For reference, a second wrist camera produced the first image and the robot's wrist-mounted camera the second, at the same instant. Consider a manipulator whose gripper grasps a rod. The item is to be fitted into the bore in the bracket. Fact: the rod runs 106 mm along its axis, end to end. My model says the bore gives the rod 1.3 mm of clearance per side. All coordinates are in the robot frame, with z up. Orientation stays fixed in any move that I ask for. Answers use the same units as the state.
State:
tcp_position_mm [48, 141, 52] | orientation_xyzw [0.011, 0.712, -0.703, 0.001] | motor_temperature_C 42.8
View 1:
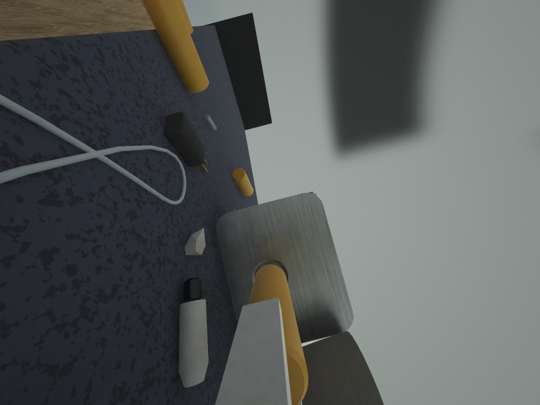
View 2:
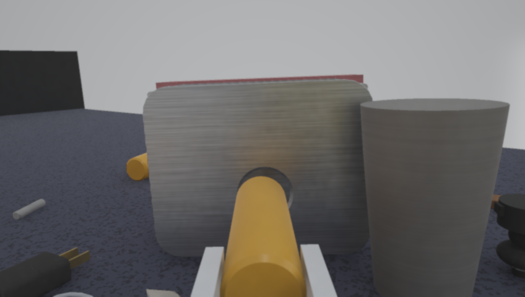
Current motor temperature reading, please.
42.8 C
